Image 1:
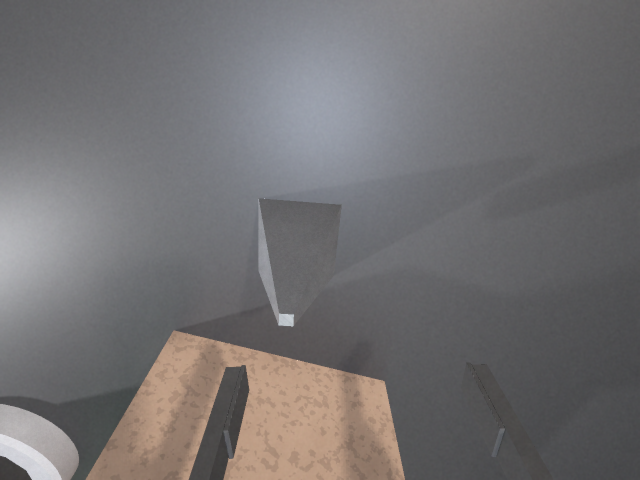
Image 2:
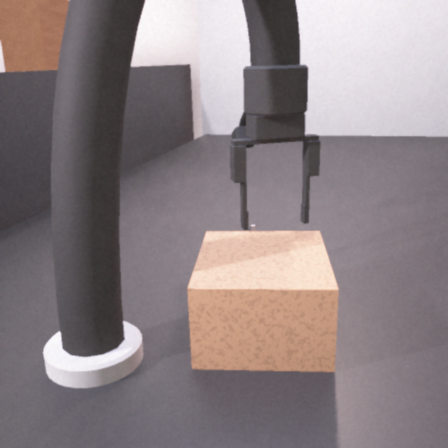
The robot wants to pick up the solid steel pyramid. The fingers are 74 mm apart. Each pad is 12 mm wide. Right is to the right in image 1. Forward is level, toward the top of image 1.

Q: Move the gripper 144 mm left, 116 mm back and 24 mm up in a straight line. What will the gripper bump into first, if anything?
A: The box
